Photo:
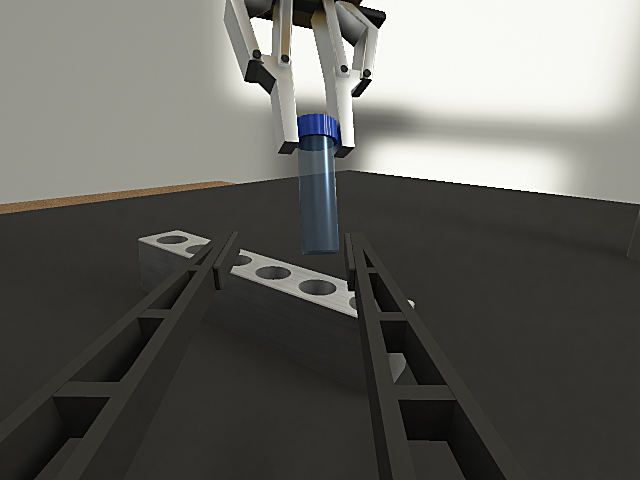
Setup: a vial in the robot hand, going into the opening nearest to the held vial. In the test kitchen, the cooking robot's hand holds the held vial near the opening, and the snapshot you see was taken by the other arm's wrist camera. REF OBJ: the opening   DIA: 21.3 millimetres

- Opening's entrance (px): (317, 287)
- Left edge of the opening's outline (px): (298, 285)
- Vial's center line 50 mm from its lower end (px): (316, 163)
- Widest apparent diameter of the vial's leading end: 34 px
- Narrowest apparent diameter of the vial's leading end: 3 px
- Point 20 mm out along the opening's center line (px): (319, 253)
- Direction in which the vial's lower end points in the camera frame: [0.05, 0.99, -0.13]
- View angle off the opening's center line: 66°
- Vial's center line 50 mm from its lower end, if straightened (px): (327, 158)
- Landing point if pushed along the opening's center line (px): (318, 287)
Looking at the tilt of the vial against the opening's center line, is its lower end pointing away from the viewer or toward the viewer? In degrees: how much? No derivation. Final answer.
Toward, 24°
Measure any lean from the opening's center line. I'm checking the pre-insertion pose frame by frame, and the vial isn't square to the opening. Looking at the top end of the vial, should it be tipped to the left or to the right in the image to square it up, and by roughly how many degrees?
To the right, about 7°
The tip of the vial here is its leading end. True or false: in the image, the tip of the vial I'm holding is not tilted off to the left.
True
